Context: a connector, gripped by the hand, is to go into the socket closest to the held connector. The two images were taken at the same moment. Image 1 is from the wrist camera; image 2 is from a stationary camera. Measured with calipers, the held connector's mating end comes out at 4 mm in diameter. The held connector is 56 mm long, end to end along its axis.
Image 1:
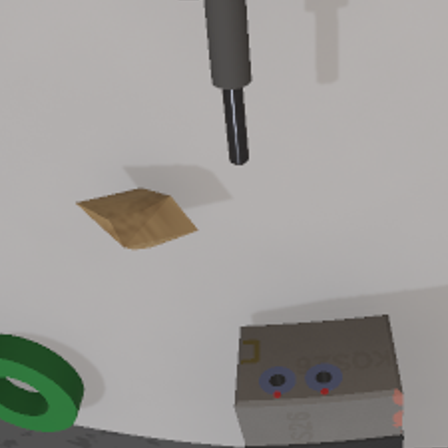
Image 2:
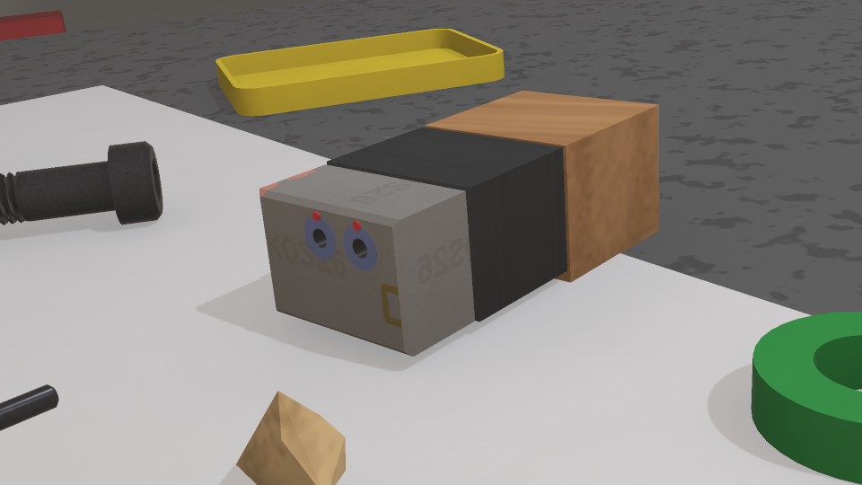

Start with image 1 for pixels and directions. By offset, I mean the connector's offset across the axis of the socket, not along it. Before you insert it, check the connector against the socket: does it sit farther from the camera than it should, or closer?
Farther
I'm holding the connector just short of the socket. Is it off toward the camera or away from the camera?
It's off away from the camera.
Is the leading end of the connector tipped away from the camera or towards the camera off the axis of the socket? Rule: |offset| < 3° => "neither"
neither
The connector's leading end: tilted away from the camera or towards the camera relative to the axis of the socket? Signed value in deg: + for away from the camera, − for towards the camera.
+1
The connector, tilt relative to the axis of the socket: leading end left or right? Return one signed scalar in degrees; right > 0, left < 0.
-3
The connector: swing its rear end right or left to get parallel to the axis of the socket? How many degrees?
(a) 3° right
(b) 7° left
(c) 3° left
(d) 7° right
c
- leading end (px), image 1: [239, 161]
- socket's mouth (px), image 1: [277, 380]
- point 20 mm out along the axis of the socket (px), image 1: [268, 332]
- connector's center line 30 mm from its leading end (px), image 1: [226, 20]
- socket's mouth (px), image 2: [359, 248]
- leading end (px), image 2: [54, 394]
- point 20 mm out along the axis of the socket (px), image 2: [286, 281]
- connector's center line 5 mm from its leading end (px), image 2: [24, 406]
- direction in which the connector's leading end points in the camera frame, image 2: [0.70, -0.29, 0.66]
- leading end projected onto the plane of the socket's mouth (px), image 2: [360, 254]
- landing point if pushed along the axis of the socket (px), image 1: [277, 376]
